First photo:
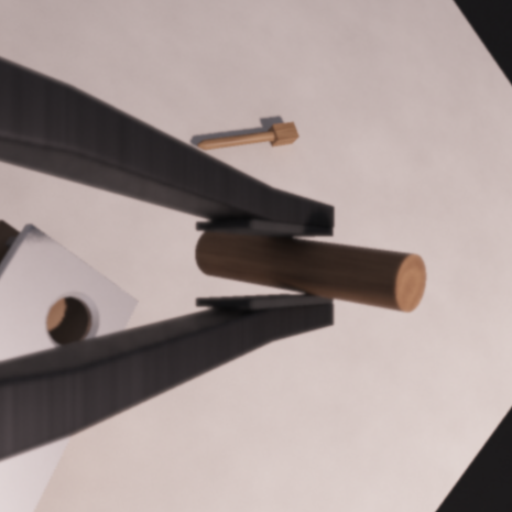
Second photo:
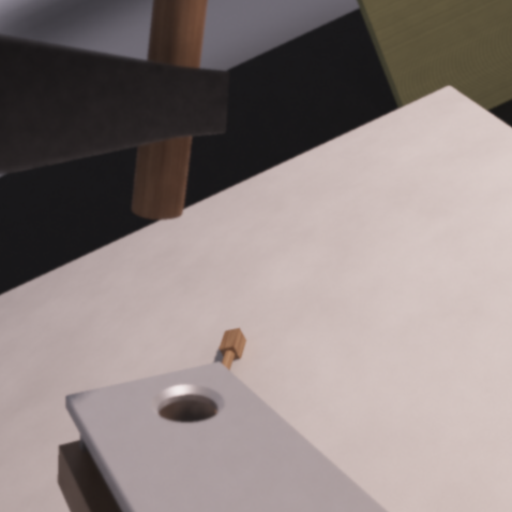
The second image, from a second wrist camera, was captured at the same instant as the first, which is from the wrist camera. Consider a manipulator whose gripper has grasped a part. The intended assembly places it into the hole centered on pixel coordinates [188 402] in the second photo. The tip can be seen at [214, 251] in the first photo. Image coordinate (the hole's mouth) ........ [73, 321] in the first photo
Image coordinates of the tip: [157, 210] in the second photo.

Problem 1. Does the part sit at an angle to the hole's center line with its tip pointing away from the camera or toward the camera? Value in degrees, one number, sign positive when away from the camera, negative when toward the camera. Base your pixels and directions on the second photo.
6

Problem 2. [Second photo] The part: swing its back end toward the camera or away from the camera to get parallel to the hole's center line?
Away

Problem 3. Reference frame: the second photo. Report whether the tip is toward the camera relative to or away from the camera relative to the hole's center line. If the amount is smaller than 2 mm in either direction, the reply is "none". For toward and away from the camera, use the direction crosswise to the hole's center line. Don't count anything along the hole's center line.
Away

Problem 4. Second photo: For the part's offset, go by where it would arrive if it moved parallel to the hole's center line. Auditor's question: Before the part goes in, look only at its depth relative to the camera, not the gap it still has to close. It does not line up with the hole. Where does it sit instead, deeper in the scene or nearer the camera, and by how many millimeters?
Deeper in the scene, 23.4 mm

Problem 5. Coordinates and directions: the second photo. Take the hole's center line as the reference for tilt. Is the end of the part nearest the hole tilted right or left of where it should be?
left

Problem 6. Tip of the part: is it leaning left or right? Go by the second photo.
Left.

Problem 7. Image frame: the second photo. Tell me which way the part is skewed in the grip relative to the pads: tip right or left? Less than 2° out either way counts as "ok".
Left

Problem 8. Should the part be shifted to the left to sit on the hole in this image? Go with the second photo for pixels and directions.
No

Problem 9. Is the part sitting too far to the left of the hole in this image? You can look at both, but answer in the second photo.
Yes
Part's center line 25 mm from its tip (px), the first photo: [277, 262]
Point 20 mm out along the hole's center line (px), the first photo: [117, 324]
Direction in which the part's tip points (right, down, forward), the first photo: [-0.85, -0.14, 0.50]
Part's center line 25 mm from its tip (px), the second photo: [166, 126]
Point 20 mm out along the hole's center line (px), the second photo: [191, 327]
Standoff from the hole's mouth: 4.51 cm
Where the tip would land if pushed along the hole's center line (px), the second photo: [151, 362]
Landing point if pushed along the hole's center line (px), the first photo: [110, 253]
